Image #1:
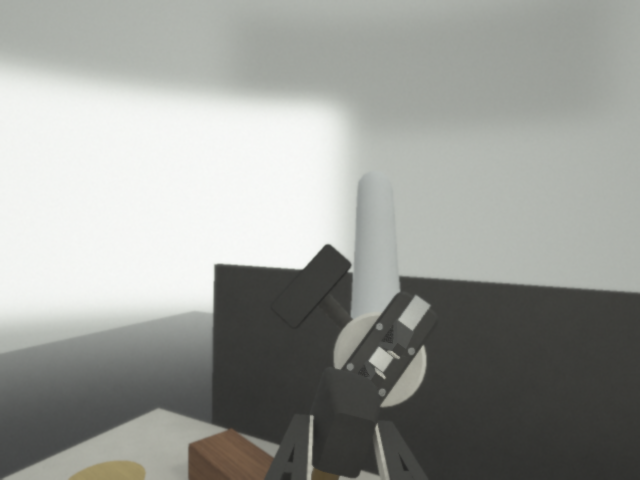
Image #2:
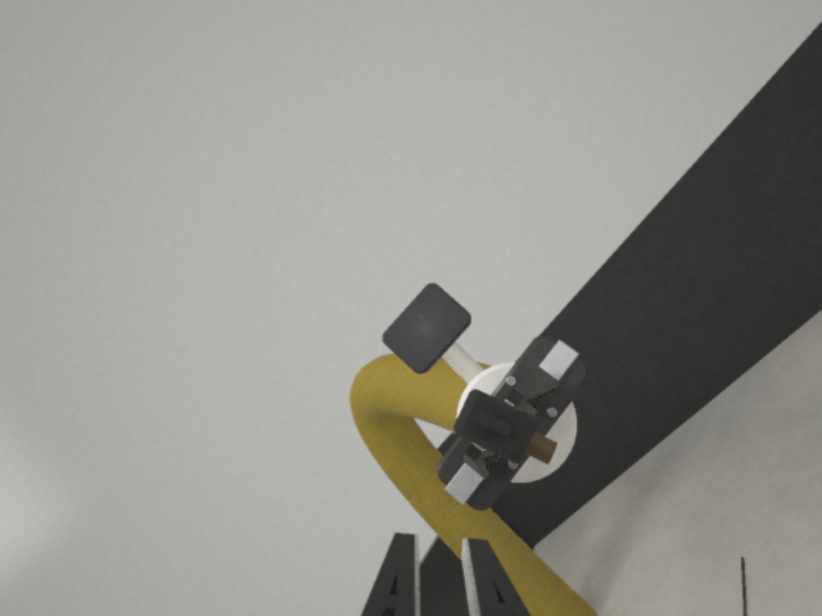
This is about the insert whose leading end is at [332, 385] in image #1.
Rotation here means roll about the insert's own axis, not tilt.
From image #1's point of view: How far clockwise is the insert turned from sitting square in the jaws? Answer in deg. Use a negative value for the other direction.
+12.9
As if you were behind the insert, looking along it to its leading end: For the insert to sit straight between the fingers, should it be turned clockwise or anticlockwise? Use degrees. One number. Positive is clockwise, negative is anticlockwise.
-12.9
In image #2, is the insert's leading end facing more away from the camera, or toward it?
Toward
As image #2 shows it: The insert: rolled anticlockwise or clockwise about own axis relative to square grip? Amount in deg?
Anticlockwise, 12.9°
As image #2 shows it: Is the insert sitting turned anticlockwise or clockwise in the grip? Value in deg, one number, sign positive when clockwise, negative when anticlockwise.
-12.9
